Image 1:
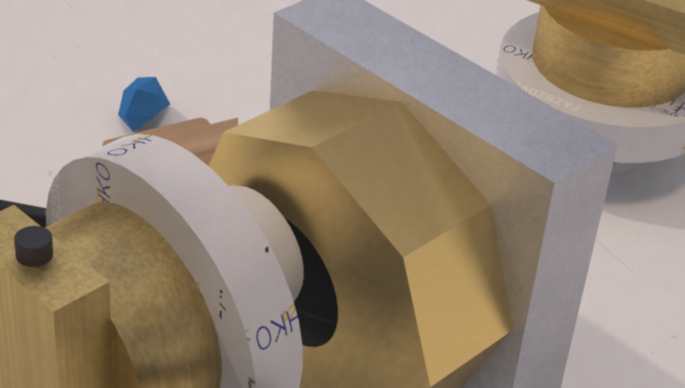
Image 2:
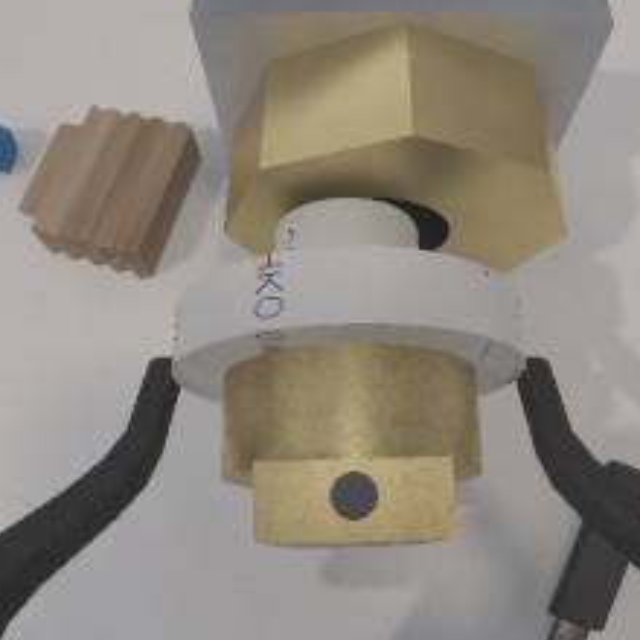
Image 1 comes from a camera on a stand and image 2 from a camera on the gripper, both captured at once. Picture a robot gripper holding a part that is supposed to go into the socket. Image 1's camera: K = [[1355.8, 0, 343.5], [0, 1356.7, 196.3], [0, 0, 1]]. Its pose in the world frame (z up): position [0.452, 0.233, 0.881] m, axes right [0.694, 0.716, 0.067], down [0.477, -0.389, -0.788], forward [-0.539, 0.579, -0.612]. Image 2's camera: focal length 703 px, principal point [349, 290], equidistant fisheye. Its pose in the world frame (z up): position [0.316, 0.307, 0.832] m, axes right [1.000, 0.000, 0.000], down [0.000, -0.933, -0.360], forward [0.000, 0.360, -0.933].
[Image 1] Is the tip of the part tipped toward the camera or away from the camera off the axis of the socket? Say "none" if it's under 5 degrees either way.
none

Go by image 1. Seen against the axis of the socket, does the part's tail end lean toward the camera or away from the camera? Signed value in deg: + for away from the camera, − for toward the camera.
-1

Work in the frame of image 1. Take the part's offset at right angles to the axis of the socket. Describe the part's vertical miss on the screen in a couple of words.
Too far up

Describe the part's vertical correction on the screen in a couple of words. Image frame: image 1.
Move it down
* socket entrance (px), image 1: [285, 279]
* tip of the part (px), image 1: [258, 245]
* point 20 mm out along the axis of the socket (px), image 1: [199, 328]
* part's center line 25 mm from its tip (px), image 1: [149, 306]
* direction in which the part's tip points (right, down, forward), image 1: [0.70, -0.39, 0.60]
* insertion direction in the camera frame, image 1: [0.72, -0.39, 0.58]
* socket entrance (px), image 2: [374, 234]
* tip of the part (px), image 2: [345, 231]
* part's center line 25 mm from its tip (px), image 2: [349, 374]
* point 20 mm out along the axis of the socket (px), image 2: [375, 341]
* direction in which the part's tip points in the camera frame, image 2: [-0.03, -0.93, 0.37]
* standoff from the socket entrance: 2.3 mm
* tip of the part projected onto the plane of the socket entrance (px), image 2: [345, 219]
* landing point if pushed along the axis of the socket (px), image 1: [268, 239]

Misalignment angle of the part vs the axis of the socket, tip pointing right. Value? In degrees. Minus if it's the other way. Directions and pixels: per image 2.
-1
